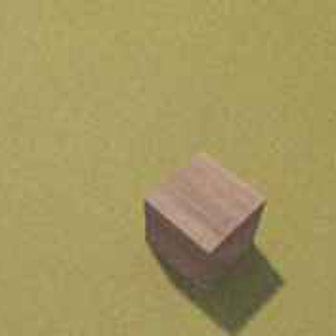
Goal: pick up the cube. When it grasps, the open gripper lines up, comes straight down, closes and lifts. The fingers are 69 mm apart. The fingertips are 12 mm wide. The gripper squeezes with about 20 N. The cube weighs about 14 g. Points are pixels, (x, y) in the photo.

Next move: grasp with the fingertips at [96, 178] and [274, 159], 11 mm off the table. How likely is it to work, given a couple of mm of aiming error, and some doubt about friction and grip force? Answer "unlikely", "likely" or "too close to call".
unlikely
